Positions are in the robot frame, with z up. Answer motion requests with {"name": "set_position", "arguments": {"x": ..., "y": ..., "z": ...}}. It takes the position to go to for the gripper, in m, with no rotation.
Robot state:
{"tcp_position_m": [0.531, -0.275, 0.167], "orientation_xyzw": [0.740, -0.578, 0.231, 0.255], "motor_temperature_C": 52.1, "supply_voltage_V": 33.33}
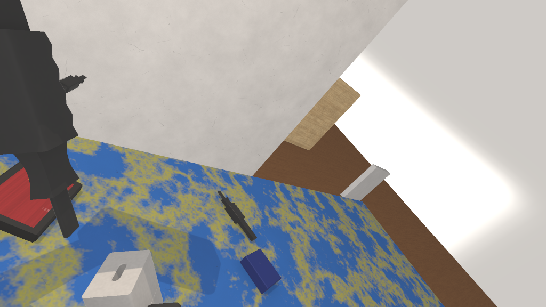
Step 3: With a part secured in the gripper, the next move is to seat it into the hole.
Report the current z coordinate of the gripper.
0.167 m
